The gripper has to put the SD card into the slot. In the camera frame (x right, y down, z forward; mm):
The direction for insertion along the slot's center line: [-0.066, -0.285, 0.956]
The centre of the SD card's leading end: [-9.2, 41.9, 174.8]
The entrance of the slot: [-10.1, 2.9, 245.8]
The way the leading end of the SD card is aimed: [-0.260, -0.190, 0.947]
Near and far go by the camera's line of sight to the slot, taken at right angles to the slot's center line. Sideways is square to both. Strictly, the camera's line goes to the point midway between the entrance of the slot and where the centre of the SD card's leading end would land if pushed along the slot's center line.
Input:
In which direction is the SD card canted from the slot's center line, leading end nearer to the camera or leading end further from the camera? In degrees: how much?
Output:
further, 5°
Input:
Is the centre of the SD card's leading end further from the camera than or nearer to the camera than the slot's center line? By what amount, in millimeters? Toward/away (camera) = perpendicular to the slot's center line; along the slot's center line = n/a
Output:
further, 16.9 mm
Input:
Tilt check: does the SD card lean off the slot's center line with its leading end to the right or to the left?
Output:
left
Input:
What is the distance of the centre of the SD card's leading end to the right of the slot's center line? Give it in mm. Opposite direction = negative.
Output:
-5.1
